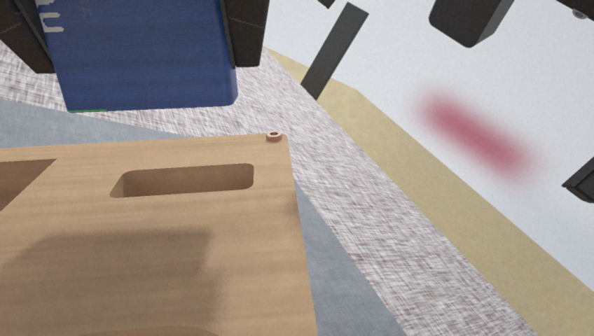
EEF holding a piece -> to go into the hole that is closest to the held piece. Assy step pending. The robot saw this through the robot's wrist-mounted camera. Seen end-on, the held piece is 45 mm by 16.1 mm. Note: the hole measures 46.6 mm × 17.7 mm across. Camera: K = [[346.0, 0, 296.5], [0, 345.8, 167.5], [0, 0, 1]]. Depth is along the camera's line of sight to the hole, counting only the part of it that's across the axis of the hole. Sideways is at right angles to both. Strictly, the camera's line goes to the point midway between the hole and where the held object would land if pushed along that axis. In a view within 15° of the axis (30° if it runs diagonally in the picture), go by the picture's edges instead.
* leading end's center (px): [158, 103]
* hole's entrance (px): [185, 179]
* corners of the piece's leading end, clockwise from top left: [62, 113], [93, 101], [239, 94], [232, 106]
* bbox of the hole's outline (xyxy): [105, 162, 254, 198]
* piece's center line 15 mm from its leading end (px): [147, 48]
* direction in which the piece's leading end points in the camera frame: [0.04, 0.92, 0.39]
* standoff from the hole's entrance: 29 mm
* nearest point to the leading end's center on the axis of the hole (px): [168, 97]
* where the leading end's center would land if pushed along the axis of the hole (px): [177, 187]
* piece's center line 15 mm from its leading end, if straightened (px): [145, 49]
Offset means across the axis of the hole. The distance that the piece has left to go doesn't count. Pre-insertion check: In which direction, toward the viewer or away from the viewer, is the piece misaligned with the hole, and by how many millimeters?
Toward the viewer, 4 mm
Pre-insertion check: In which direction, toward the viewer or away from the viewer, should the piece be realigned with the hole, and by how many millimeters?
Away from the viewer, 4 mm
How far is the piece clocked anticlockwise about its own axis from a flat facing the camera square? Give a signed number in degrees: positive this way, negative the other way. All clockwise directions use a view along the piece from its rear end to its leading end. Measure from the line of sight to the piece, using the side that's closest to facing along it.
-20
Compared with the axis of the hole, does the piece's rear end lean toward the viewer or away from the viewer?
away
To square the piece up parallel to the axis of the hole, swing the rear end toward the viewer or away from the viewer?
toward
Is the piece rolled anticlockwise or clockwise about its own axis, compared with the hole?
clockwise
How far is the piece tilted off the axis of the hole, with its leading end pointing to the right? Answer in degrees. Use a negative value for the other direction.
-2
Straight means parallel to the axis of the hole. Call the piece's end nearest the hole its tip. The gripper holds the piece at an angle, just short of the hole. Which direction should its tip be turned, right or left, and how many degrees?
Right, 2 degrees
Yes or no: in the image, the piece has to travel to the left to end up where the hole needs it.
No
